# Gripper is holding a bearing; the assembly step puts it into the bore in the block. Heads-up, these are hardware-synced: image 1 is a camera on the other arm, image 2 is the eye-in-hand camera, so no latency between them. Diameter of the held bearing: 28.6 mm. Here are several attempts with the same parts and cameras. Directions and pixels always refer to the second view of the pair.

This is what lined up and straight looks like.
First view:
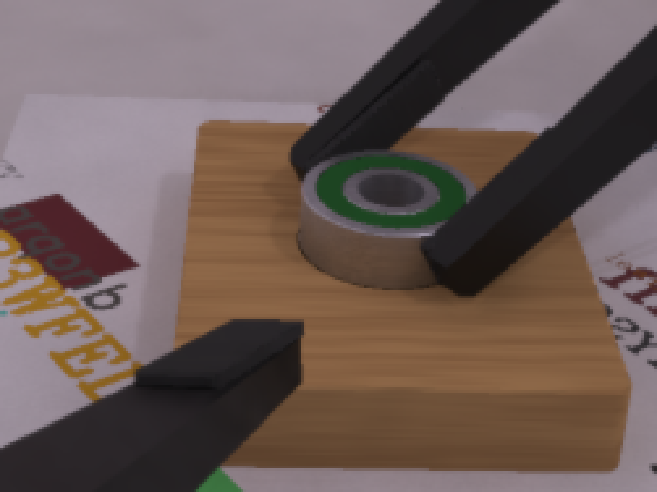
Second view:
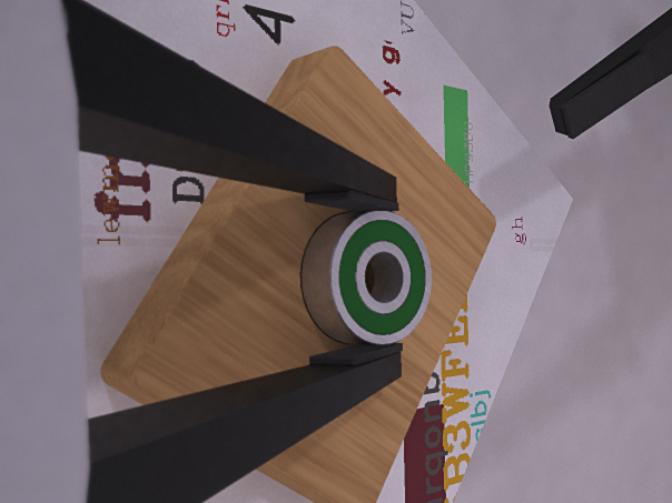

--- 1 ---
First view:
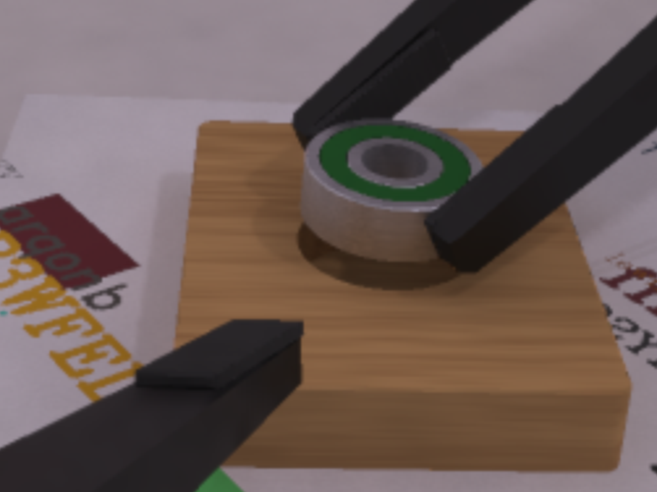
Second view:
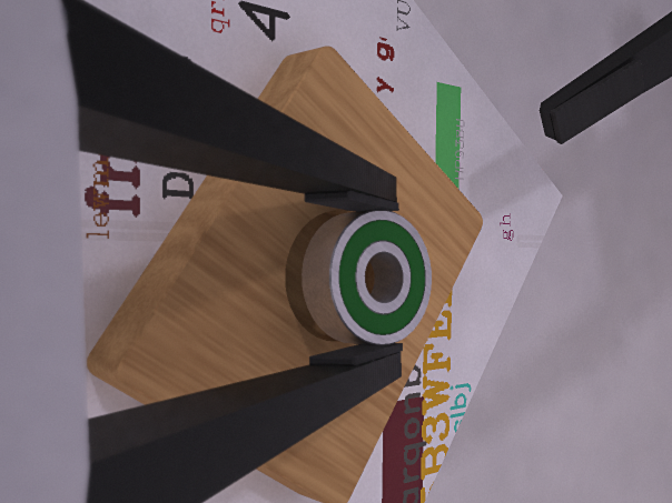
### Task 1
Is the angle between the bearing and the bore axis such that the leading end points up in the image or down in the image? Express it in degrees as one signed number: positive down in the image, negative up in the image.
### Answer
3

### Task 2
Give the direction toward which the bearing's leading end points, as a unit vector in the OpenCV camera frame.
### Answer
[-0.72, 0.01, 0.70]

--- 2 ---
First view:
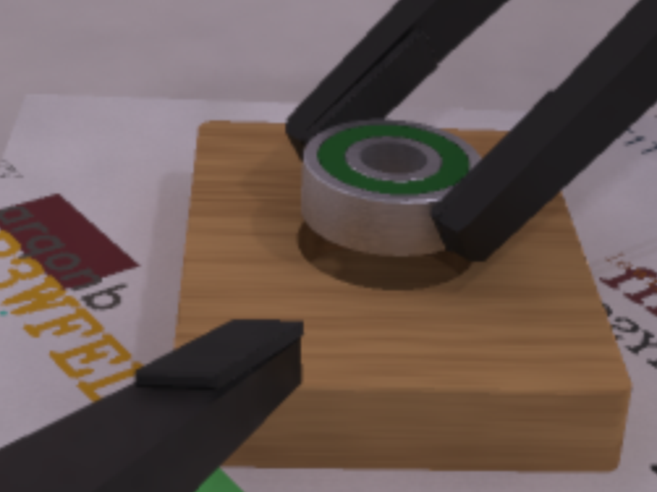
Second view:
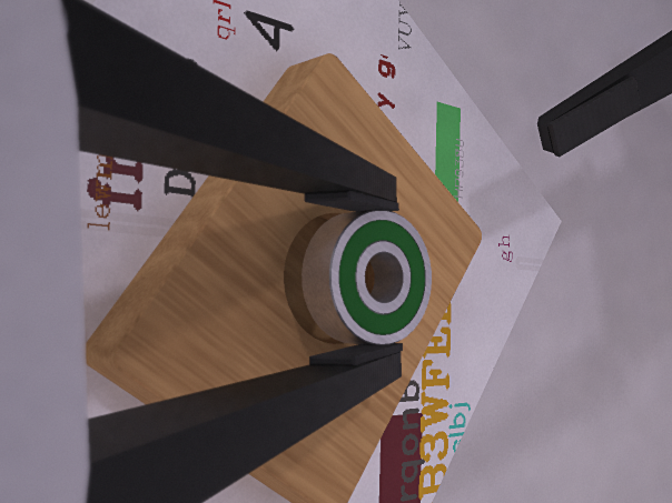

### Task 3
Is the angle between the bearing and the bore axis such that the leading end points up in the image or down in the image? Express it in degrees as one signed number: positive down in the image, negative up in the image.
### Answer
0

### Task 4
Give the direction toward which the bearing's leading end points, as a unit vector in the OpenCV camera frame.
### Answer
[-0.72, 0.01, 0.70]

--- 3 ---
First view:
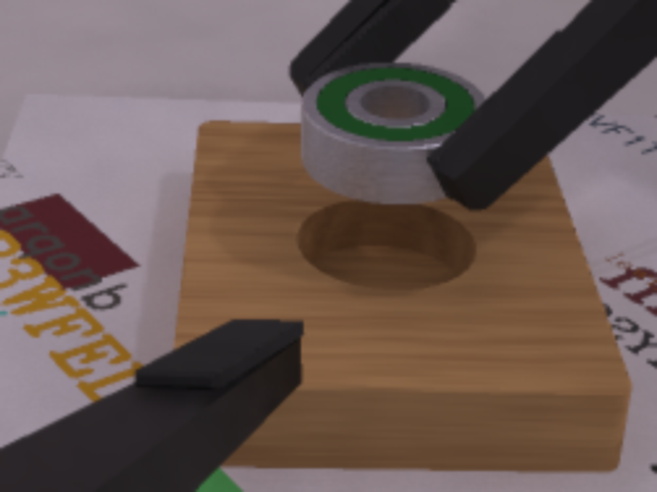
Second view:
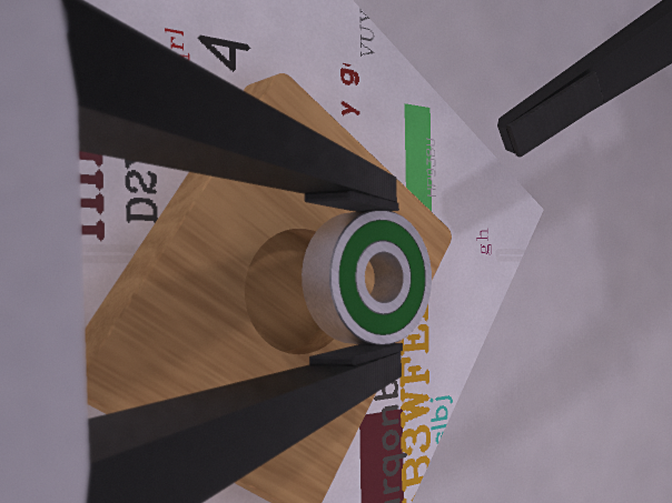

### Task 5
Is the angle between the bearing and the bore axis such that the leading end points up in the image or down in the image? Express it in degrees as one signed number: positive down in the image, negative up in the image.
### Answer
1

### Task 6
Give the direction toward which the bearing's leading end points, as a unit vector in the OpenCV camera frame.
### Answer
[-0.72, 0.01, 0.70]
